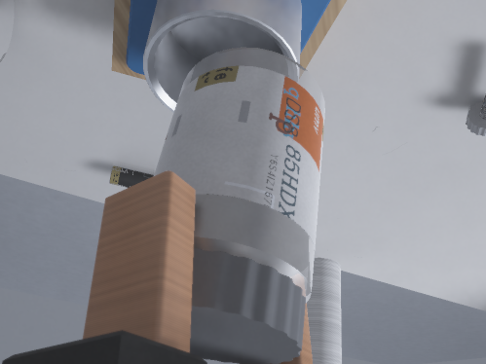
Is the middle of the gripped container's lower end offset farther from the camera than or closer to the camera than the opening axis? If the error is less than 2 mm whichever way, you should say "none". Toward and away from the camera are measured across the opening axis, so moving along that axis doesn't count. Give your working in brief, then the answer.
Leading end at (252, 106), opening at (220, 80)
Gap along the axis ≈ 16.7 mm
Pushed straight in, it lands at (256, 67)
Its miss has a component of 17.2 px closer to the camera
Scale that way ≈ 2.21 px/mm
Offset = 17.2 / 2.21 = 7.8 mm
Answer: closer
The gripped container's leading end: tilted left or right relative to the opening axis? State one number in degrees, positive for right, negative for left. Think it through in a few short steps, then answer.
Leading end at (252, 106)
50 mm back along its center line: (225, 242)
If it were straight, that would be at (237, 250)
The difference has a component of 13.4 px left
At about 3.77 px/mm, that's 13.4 / 3.77 = 3.6 mm
Its back end leans asin(3.6 / 50) = 4° that way, so its leading end points right
Answer: +4
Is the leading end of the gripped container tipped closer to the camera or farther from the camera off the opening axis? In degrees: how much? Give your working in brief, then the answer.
Leading end at (252, 106)
50 mm back along its center line: (225, 242)
If it were straight, that would be at (237, 250)
The difference has a component of 5.9 px closer to the camera
At about 1.47 px/mm, that's 5.9 / 1.47 = 4.0 mm
Its back end leans asin(4.0 / 50) = 5° that way, so its leading end points farther from the camera
Answer: 5° farther
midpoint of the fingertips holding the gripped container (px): (221, 244)
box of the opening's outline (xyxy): [153, 21, 288, 124]
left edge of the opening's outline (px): (153, 71)
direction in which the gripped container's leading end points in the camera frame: [0.17, -0.86, 0.48]
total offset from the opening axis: 14.0 mm
